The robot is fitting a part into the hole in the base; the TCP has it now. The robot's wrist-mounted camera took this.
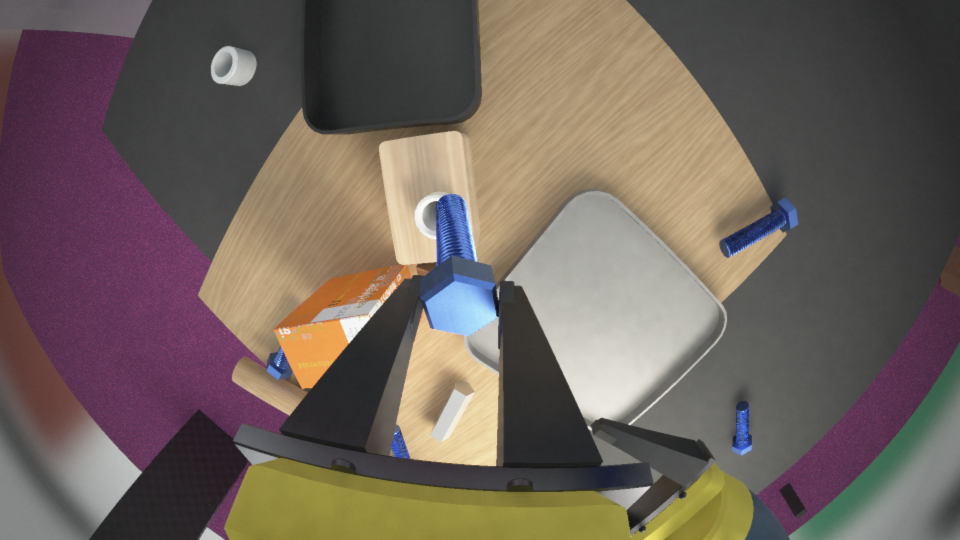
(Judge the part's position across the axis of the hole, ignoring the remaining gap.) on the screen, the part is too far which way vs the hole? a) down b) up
b

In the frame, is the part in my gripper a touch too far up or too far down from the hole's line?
up

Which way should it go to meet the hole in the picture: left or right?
Left

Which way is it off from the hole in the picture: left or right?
Right

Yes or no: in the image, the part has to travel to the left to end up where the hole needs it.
Yes

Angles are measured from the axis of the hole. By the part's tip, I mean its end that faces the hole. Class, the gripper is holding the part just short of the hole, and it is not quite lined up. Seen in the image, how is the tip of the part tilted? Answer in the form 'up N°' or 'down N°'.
up 16.1°

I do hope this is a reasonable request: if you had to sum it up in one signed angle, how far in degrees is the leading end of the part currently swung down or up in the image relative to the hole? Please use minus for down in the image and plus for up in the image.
+16.1°

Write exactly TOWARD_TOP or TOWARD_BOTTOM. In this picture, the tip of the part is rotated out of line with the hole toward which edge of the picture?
TOWARD_TOP

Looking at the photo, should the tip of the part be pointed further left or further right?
It should be pointed further right.

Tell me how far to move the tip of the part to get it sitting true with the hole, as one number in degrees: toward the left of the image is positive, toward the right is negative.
-9.6°

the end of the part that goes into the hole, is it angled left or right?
left
